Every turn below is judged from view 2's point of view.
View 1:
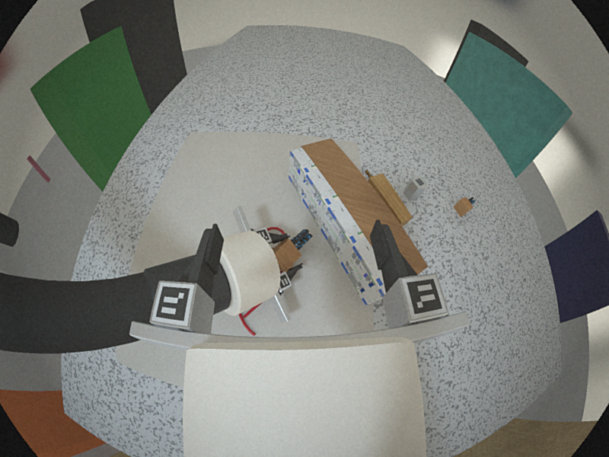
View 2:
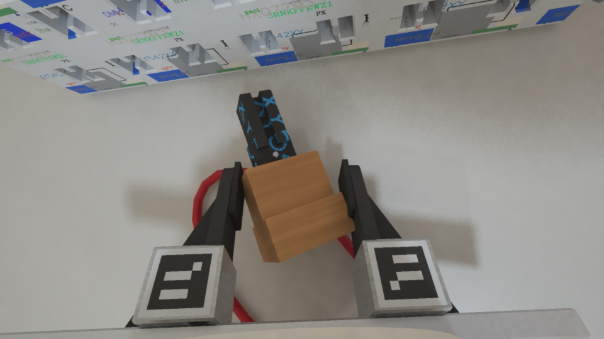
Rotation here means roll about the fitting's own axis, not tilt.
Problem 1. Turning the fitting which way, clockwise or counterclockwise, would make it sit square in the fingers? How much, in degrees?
Counterclockwise, 17 degrees
